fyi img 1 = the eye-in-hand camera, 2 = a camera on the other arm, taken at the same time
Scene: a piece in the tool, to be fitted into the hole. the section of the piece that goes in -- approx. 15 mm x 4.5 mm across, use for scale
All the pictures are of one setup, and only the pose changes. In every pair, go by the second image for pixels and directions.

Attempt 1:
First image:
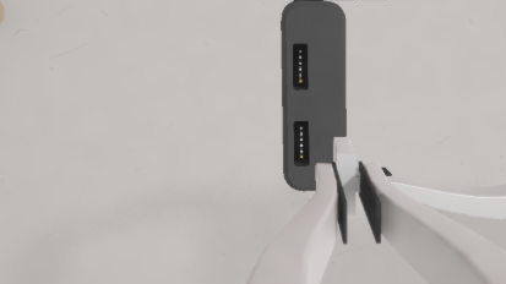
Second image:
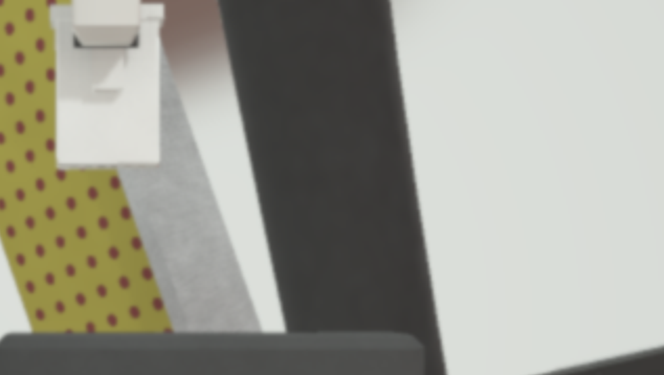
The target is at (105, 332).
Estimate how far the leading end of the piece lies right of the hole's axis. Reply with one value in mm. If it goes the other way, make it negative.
0.4

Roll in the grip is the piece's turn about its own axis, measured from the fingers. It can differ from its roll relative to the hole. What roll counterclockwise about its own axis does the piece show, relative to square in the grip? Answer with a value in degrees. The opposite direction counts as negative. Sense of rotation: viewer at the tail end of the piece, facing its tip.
0

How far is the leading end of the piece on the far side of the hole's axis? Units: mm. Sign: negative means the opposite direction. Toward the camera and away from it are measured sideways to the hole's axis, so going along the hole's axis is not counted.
-11.1

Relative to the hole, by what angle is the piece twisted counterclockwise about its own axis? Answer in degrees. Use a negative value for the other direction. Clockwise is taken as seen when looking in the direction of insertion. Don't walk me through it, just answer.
0

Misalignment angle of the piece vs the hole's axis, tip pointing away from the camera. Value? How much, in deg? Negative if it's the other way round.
-1
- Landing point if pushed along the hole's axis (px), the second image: (108, 335)
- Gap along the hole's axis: 24.9 mm

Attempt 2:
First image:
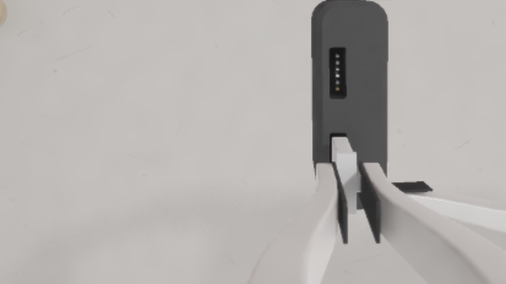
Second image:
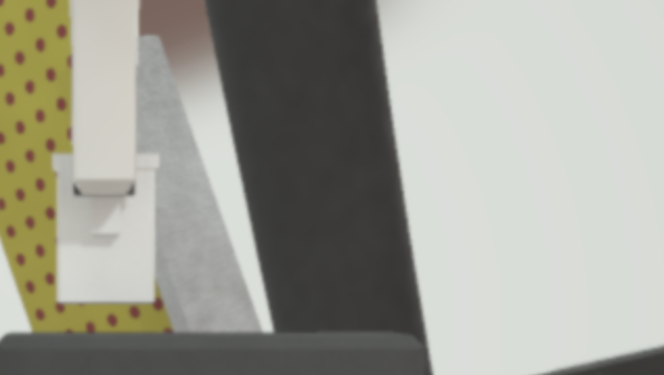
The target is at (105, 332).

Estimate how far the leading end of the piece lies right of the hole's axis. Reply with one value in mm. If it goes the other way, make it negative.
0.0

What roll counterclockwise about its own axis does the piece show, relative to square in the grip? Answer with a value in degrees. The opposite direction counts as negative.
0

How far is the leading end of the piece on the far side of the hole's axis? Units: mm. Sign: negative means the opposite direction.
0.0

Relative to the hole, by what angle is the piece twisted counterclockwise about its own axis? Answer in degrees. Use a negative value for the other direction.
0

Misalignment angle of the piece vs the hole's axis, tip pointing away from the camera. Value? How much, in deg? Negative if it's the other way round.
0
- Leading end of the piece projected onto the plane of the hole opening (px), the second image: (105, 332)
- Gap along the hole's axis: 4.6 mm

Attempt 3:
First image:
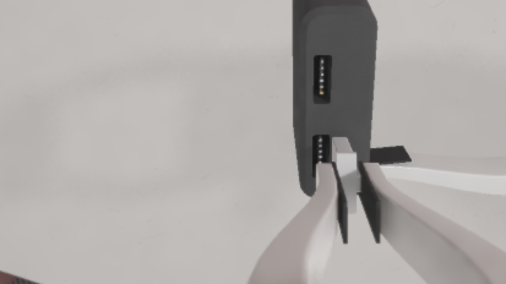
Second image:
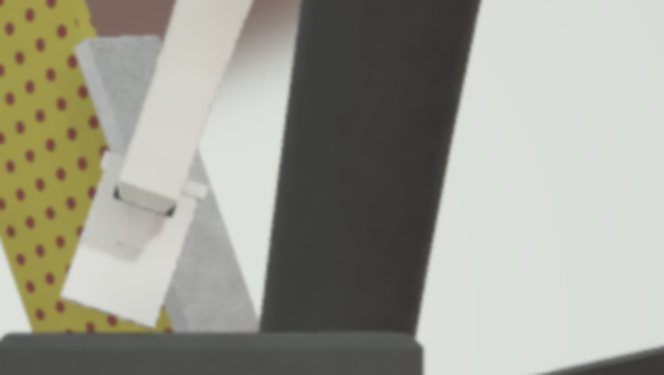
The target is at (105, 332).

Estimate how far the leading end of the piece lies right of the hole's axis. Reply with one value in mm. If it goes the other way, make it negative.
0.2

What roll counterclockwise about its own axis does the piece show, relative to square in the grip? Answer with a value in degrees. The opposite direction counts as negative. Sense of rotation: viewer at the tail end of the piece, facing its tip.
0

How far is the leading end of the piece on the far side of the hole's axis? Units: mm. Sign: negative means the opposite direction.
-5.3

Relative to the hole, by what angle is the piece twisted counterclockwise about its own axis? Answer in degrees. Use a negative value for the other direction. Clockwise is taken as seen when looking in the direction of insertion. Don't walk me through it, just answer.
0

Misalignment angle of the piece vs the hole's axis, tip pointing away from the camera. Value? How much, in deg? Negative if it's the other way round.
-3
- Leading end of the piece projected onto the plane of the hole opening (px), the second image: (106, 334)
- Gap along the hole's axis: 3.1 mm

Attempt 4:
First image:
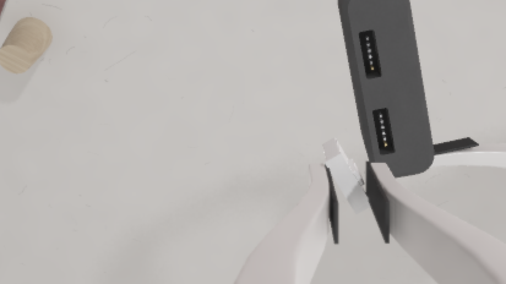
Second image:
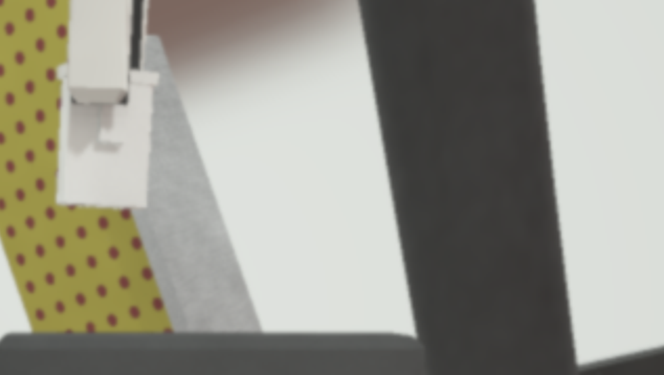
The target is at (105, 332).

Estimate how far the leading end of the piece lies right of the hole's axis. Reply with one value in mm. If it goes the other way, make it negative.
-0.7

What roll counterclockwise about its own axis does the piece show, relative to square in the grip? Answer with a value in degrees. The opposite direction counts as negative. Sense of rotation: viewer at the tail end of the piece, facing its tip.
30

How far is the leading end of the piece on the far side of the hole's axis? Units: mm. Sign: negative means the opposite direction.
15.3

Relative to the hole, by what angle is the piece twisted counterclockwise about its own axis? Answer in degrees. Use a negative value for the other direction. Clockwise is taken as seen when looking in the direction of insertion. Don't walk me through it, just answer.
20

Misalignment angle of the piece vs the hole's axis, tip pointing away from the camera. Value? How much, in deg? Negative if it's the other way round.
3
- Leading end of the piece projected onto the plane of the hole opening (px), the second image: (101, 329)
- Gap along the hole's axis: 21.0 mm

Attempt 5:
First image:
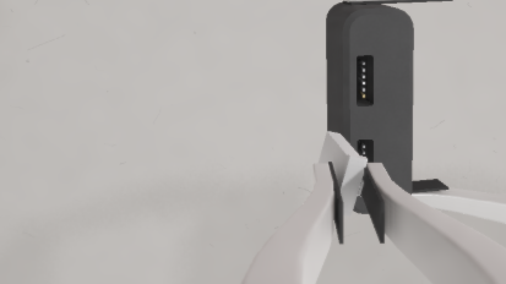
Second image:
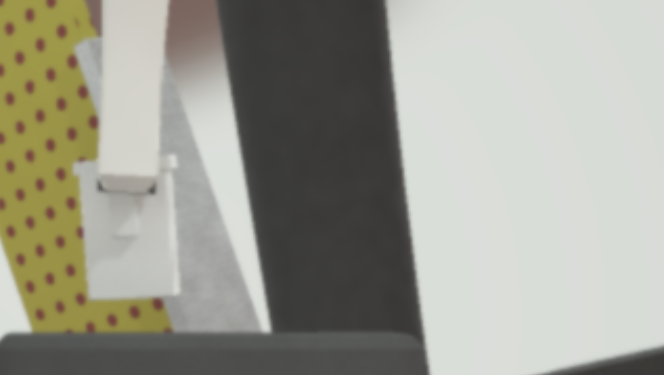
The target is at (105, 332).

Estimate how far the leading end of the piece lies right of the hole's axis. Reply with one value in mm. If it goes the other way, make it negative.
4.7

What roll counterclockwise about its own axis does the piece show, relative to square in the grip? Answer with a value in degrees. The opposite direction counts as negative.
-16

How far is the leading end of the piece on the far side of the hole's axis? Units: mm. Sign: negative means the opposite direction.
12.6

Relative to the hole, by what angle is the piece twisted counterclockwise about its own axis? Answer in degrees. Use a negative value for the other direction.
-15

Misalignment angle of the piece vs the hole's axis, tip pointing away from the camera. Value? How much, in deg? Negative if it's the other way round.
7
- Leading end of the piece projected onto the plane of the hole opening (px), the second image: (134, 329)
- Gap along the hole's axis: 5.6 mm

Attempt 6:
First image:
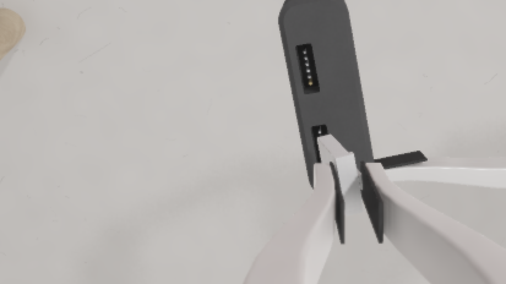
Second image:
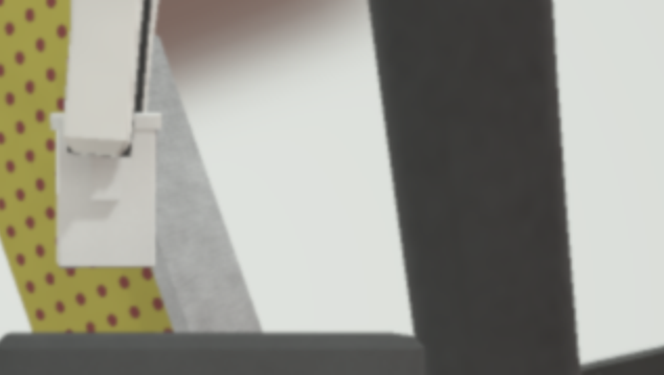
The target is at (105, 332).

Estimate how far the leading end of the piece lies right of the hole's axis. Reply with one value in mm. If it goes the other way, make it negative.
0.1

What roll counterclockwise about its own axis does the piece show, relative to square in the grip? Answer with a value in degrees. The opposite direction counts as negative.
10

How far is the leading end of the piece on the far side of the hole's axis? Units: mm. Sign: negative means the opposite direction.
-1.7

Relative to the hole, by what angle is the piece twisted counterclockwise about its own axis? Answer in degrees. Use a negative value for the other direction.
0

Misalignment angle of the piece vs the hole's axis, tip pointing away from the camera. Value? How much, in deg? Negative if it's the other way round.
13
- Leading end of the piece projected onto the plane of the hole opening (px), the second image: (106, 333)
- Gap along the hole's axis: 10.7 mm
